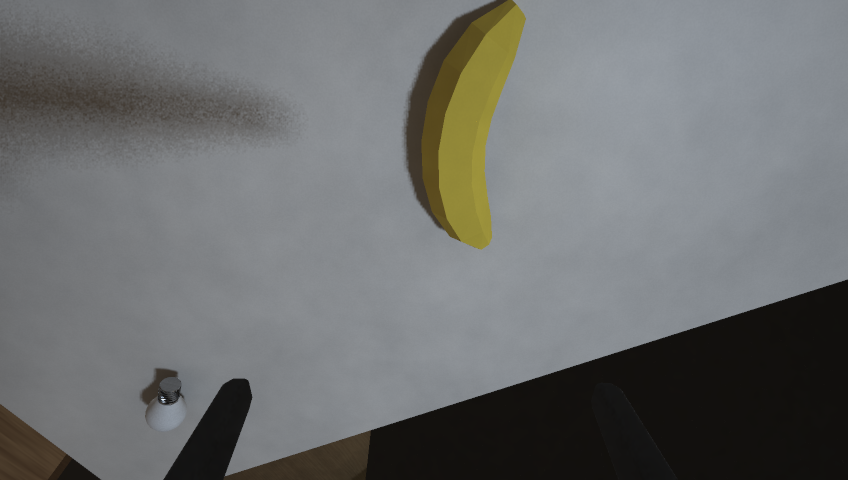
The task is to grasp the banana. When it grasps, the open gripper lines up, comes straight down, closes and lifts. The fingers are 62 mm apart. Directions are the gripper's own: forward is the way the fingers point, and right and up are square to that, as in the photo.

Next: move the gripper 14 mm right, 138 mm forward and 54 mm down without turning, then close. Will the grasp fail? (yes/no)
yes
